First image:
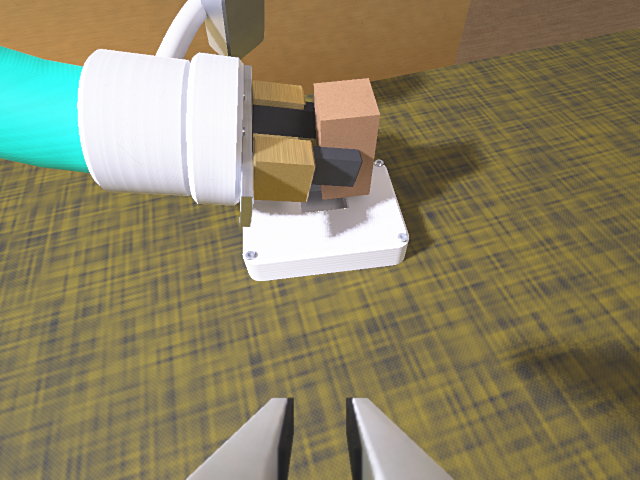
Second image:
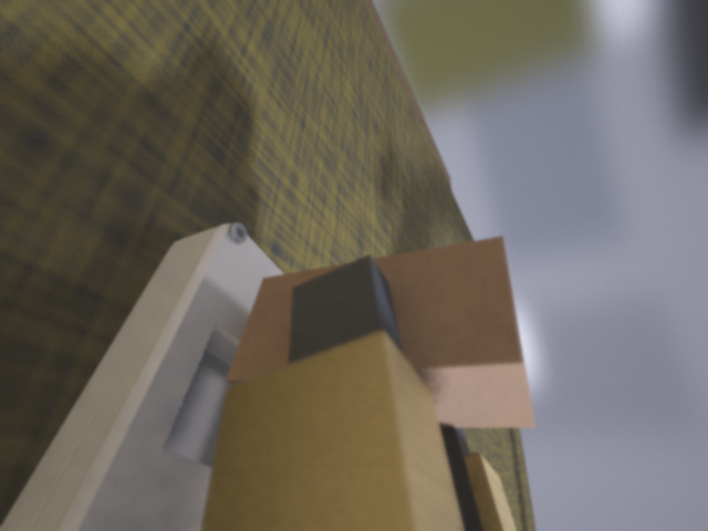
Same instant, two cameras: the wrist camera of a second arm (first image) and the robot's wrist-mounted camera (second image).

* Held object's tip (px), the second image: (276, 352)
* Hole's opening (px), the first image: (322, 192)
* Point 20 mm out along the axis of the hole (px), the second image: (292, 401)
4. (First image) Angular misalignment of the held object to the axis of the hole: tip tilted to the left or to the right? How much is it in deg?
Left, 0.7°
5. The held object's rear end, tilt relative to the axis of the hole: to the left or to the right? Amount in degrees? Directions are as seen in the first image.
Right, 0.7°
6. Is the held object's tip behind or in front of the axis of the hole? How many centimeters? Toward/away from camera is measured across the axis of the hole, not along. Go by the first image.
Behind, 0.25 cm
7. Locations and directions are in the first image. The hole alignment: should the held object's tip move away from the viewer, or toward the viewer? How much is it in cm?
Toward, 0.25 cm
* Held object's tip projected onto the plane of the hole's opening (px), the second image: (249, 356)
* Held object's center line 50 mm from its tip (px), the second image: (447, 338)
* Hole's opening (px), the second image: (235, 405)
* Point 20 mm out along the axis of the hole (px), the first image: (321, 172)
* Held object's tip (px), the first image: (342, 179)
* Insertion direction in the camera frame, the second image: [-0.88, 0.21, 0.43]
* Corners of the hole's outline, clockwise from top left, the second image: (217, 327), (282, 377), (253, 484), (166, 447)
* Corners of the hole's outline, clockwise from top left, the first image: (297, 179), (340, 175), (347, 206), (301, 212)
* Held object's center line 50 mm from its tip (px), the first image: (344, 122)
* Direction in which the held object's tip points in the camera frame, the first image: [0.03, 0.53, 0.85]
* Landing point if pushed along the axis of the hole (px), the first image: (342, 189)
